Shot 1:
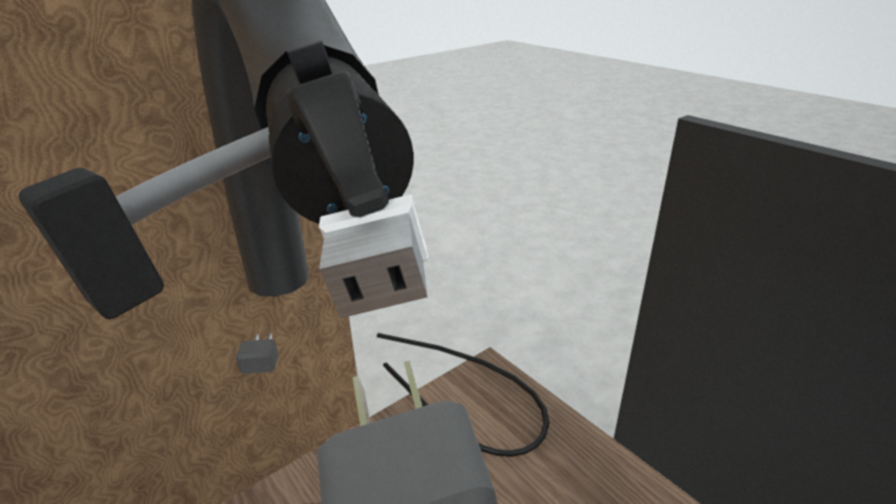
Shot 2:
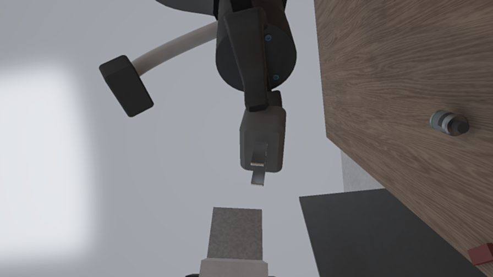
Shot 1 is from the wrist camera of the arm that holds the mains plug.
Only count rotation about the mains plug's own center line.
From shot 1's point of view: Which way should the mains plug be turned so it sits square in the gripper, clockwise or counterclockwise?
Clockwise
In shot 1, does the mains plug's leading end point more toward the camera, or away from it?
Away
